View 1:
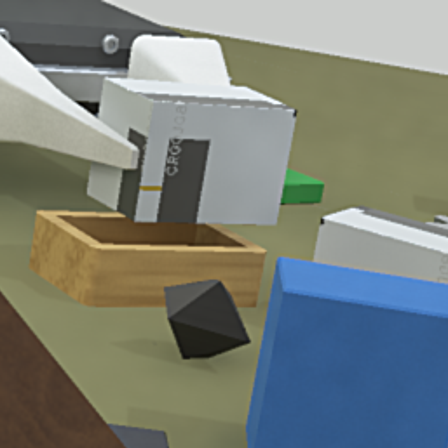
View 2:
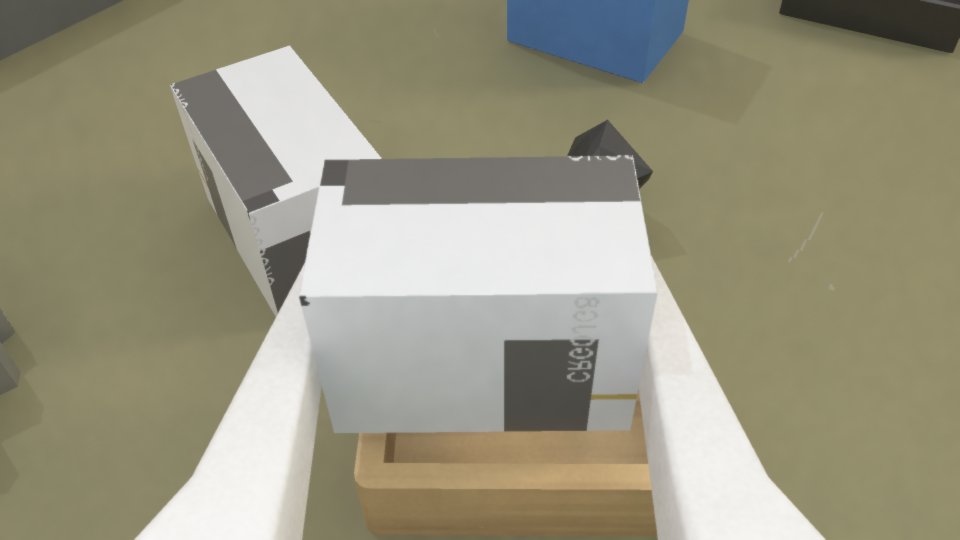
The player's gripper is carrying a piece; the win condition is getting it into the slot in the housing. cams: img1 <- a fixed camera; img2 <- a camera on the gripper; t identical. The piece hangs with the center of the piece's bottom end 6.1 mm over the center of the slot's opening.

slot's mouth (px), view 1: (152, 231)
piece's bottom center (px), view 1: (181, 209)
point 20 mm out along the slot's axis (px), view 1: (164, 153)
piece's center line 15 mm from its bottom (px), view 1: (191, 151)
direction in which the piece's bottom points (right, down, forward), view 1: [-0.17, 0.92, 0.35]
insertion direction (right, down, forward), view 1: [-0.17, 0.92, 0.35]
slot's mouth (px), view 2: (527, 391)
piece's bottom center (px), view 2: (481, 362)
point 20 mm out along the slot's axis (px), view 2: (530, 307)
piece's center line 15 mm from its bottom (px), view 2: (480, 296)
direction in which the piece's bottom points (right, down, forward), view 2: [0.02, 0.68, 0.74]
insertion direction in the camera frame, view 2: [0.02, 0.68, 0.74]
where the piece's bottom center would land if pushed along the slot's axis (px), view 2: (482, 385)
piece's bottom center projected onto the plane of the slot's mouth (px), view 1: (177, 233)
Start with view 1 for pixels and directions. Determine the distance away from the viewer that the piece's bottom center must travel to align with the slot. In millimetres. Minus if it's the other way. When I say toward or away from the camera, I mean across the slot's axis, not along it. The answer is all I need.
-3
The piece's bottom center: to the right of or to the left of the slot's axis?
right
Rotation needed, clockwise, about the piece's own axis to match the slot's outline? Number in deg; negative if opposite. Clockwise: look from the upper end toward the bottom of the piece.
+1
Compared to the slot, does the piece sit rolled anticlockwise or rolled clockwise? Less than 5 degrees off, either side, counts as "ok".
ok
